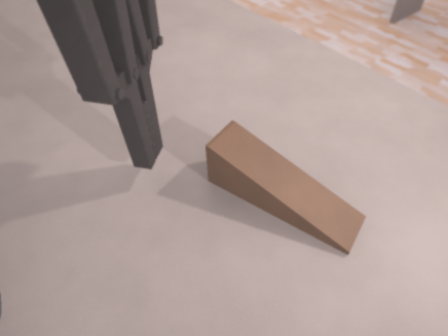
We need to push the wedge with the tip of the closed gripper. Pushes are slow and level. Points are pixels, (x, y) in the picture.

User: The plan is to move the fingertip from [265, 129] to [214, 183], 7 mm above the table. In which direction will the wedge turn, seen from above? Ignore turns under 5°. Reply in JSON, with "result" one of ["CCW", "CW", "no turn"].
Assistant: {"result": "CCW"}
